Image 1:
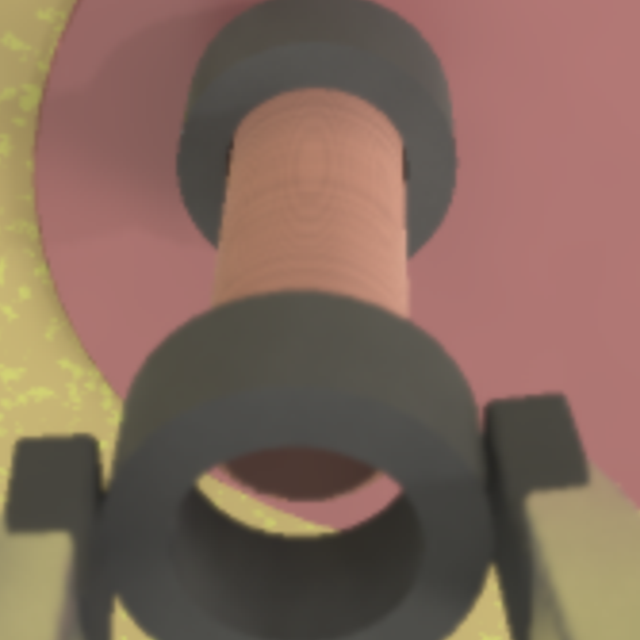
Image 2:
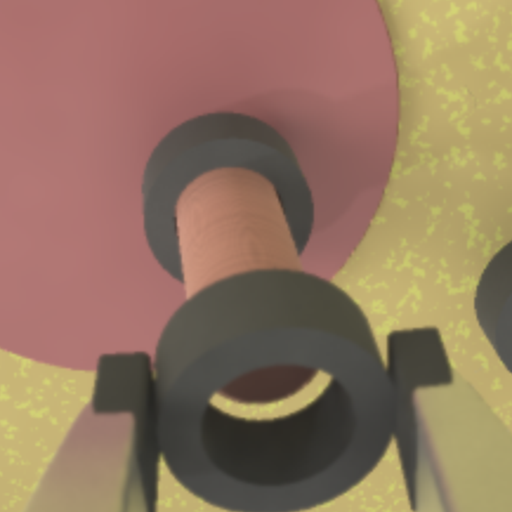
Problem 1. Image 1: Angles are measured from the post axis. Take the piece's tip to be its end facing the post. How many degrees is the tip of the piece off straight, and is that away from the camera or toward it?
3°, away from the camera

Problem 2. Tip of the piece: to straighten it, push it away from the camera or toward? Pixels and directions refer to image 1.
Toward
